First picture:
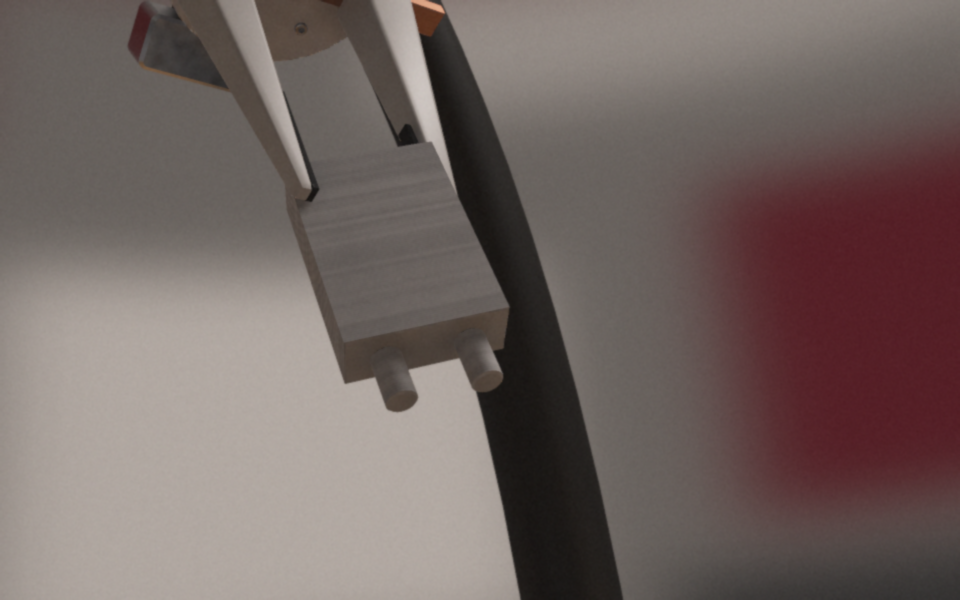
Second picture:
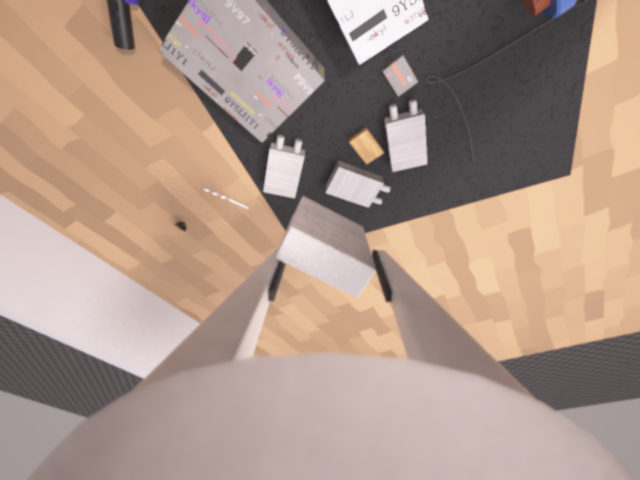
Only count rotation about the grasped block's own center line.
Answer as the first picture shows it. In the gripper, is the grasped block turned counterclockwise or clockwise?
Counterclockwise

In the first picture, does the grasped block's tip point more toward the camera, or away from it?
Toward

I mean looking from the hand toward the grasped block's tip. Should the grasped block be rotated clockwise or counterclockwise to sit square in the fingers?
Counterclockwise

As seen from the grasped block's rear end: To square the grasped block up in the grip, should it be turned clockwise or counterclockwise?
Counterclockwise

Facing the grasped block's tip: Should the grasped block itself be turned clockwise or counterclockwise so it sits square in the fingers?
Clockwise
